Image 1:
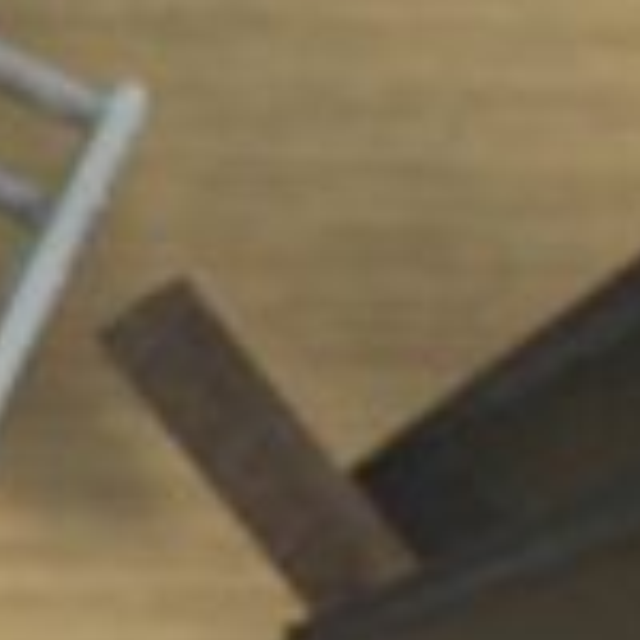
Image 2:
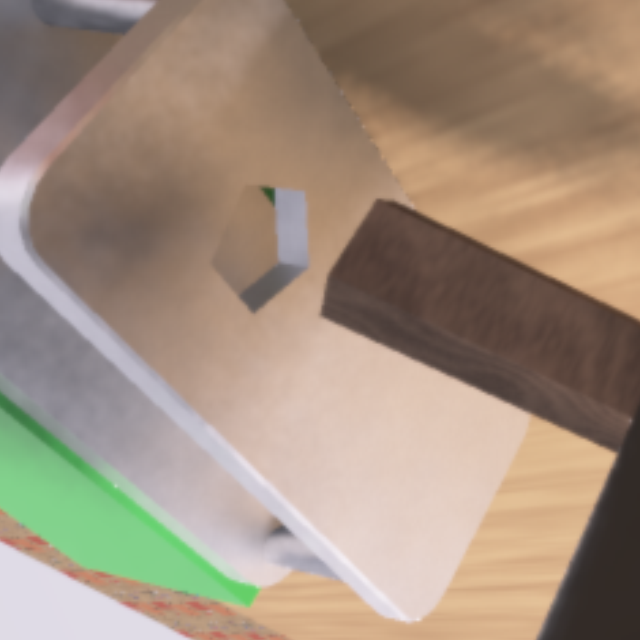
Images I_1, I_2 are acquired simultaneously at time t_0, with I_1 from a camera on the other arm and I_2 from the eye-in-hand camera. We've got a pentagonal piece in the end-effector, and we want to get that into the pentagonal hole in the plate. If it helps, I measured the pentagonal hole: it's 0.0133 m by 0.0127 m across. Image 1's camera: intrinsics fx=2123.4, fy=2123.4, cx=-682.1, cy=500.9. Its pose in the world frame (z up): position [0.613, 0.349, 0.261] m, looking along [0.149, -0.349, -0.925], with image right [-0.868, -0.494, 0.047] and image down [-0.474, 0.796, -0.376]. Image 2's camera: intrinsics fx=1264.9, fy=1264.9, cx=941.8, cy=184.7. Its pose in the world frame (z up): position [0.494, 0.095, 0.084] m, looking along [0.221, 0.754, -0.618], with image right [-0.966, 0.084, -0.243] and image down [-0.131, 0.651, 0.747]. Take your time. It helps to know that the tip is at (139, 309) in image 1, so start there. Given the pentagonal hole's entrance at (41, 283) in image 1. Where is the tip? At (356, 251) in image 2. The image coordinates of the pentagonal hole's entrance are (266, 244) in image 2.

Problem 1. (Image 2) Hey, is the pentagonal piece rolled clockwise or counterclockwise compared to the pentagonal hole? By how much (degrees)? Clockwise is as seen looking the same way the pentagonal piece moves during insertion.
clockwise, 4 deg

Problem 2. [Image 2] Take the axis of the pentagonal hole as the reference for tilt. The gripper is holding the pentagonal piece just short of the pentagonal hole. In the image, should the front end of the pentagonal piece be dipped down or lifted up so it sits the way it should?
down

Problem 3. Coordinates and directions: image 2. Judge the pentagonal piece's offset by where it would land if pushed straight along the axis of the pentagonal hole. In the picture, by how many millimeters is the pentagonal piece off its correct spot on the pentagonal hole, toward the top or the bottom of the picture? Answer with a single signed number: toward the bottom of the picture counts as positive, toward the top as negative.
-1 mm

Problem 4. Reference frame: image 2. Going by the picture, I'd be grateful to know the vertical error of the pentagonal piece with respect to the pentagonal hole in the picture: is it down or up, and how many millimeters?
Up, 1 mm

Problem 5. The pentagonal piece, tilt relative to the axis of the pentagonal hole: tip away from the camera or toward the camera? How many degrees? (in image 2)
toward, 26 deg

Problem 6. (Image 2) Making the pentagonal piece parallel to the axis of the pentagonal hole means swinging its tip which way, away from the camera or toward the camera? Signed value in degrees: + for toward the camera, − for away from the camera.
-26

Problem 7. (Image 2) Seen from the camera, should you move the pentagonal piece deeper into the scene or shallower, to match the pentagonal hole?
Deeper

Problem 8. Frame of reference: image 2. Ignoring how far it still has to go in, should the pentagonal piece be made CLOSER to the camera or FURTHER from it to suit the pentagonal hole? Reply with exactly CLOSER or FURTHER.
FURTHER
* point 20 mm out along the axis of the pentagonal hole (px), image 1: (188, 356)
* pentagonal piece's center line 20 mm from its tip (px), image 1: (240, 436)
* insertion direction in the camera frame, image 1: [-0.87, -0.47, 0.15]
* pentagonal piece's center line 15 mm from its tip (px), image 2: (502, 321)
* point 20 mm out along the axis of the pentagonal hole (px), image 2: (442, 273)
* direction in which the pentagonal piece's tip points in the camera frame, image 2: [-0.87, -0.46, -0.18]
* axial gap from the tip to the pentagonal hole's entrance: 12 mm
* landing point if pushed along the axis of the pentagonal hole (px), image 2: (249, 233)
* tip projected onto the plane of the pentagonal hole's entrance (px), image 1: (51, 265)
